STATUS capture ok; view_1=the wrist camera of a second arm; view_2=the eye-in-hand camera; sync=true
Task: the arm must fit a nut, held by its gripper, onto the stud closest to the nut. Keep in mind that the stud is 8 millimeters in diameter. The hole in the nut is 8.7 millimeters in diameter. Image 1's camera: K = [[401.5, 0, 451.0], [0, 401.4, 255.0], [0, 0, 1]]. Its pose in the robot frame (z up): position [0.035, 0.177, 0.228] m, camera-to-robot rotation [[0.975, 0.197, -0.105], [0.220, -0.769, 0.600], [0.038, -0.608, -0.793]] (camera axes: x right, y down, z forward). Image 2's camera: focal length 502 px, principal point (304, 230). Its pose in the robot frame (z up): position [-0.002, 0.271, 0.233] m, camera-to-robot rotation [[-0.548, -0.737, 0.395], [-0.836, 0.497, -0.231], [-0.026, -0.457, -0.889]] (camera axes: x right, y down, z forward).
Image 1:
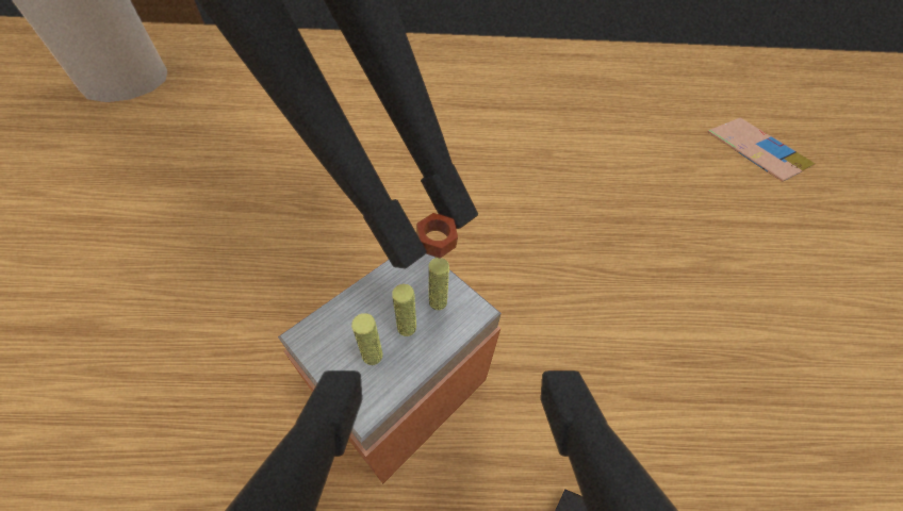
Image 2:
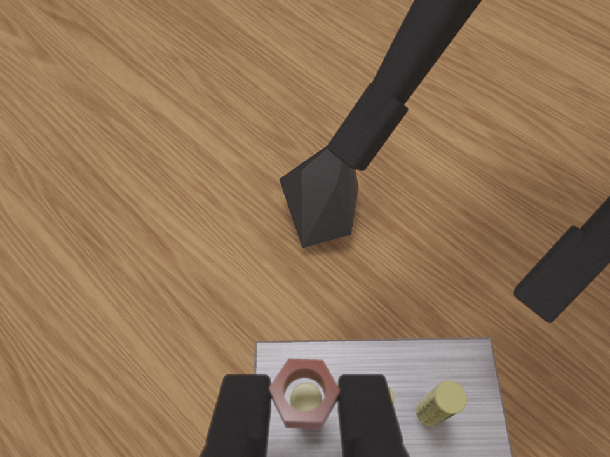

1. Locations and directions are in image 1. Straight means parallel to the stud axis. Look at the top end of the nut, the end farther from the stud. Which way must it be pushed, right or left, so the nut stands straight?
Left
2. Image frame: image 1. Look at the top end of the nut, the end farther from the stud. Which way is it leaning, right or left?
Right
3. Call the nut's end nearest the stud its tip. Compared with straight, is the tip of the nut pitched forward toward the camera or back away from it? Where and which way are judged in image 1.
The tip is pitched back away from the camera.
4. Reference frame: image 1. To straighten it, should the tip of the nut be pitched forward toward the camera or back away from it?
The tip should be pitched forward toward the camera.
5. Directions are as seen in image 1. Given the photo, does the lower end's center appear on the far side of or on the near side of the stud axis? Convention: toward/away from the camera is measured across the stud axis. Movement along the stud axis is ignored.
Far side
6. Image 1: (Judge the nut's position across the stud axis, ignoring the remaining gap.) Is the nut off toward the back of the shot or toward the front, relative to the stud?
Toward the back
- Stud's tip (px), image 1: (438, 265)
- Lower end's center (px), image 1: (436, 241)
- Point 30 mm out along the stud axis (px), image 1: (440, 209)
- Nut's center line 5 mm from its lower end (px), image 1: (436, 233)
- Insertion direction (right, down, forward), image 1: [-0.04, 0.61, 0.79]
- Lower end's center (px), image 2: (304, 398)
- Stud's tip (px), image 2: (305, 398)
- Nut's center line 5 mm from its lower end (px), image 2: (304, 391)
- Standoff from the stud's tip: 12.6 mm
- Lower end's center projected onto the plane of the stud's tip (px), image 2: (305, 406)
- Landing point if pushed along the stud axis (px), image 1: (435, 262)
